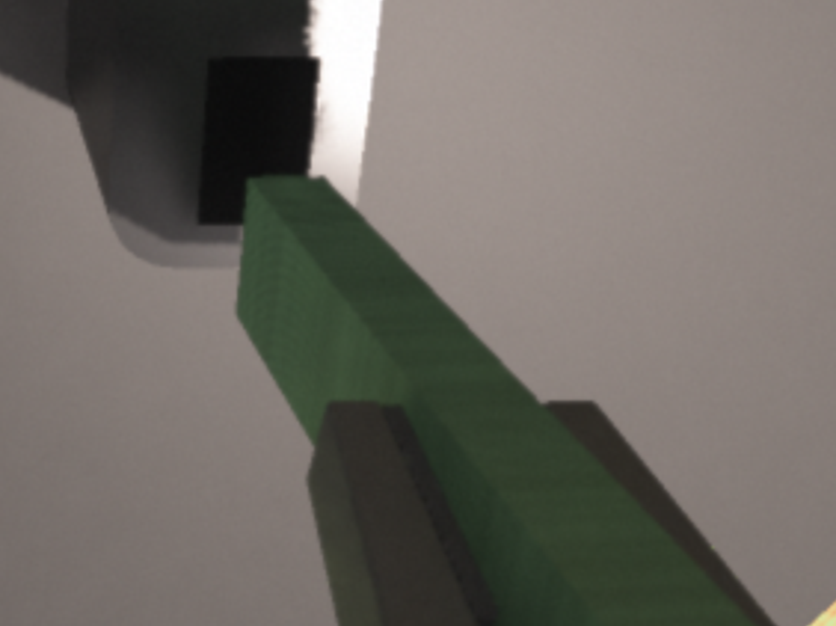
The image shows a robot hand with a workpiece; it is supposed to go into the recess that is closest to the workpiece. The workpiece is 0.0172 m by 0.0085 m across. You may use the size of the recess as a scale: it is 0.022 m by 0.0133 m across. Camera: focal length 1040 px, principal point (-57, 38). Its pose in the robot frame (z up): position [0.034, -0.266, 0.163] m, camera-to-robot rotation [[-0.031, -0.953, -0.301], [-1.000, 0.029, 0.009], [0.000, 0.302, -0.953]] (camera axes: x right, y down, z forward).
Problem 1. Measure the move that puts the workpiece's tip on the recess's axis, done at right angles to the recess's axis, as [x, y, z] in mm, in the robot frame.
[7.8, -0.4, 0.0]
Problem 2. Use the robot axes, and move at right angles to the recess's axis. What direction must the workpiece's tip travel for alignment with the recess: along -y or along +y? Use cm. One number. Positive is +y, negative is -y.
-0.04
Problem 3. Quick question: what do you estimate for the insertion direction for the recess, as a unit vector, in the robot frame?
[0.00, 0.00, -1.00]
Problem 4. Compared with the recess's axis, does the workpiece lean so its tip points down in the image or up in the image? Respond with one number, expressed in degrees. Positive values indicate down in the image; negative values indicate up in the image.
0.0
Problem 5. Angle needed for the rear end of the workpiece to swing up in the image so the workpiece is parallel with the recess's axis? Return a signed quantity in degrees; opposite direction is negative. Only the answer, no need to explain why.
0.0
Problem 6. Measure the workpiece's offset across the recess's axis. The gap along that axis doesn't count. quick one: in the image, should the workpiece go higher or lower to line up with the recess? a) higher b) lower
a
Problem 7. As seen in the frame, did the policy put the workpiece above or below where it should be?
Below
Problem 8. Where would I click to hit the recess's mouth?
(257, 143)
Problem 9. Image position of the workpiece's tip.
(277, 244)
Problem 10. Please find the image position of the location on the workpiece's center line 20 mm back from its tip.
(355, 348)
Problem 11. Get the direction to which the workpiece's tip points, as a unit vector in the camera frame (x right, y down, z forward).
[-0.06, -0.30, 0.95]
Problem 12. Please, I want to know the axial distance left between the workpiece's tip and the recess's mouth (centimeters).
1.08
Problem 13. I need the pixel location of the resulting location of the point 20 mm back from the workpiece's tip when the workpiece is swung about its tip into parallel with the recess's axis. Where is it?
(342, 348)
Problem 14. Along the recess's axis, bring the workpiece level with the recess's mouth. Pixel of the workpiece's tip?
(250, 201)
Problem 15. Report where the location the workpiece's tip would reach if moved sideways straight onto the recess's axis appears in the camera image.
(285, 182)
